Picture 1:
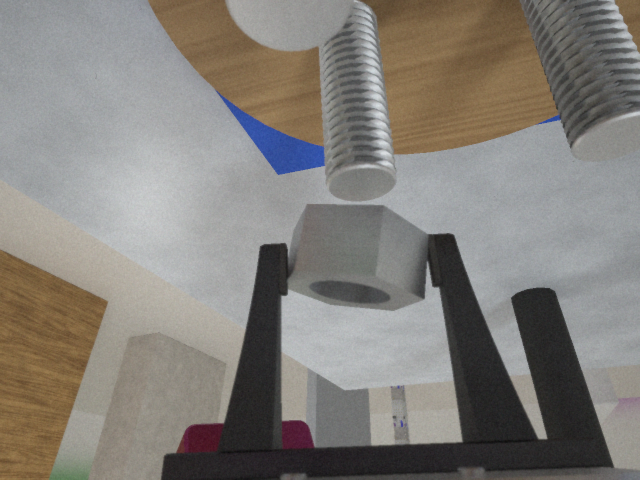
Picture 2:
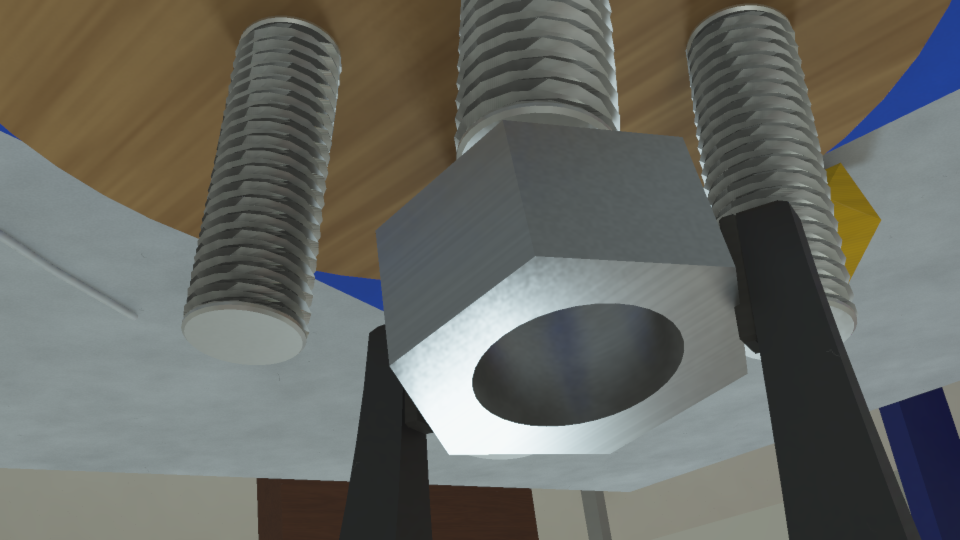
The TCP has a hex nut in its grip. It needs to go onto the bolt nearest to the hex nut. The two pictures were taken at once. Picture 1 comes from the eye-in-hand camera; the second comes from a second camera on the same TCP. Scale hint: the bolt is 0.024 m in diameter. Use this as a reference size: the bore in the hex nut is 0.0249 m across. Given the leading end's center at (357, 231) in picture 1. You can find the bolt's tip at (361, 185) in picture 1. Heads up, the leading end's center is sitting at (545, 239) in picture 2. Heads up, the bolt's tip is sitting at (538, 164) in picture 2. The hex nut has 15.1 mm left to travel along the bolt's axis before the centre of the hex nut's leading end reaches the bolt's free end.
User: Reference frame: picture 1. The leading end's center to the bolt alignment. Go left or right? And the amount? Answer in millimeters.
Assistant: 3 mm right
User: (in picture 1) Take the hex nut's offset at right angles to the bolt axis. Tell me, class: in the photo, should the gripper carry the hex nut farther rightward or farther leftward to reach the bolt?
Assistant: It should carry it farther rightward.
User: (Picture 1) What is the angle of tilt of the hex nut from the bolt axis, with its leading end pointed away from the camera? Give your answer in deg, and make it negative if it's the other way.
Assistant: 0
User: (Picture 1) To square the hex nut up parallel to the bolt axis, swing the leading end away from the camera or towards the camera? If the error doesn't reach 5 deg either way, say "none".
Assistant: none
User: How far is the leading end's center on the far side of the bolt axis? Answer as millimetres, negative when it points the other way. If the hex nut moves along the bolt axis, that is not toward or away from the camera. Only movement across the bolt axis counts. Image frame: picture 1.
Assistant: 3
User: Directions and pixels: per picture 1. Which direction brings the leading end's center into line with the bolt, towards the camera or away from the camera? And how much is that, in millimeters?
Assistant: 3 mm towards
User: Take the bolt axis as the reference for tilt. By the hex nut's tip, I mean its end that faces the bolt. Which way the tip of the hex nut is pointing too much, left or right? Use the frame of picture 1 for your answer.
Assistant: It points too much to the right.
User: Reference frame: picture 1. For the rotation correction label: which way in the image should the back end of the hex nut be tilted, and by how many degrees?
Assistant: Right, 11°
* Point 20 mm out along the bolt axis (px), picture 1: (366, 241)
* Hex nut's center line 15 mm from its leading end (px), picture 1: (351, 276)
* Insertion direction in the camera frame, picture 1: [-0.04, -0.92, 0.38]
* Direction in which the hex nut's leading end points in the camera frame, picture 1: [0.16, -0.92, 0.35]
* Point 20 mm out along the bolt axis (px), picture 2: (540, 286)
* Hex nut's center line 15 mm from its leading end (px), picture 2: (568, 332)
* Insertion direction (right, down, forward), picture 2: [0.02, -0.84, 0.53]
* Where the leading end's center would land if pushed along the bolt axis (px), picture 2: (543, 148)
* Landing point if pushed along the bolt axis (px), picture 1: (354, 190)
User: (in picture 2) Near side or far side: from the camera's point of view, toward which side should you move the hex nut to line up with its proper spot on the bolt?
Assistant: Far side
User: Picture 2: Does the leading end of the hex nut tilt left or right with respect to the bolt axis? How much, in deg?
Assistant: 10 deg left
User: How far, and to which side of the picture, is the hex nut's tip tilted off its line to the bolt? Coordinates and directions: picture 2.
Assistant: 10° to the left
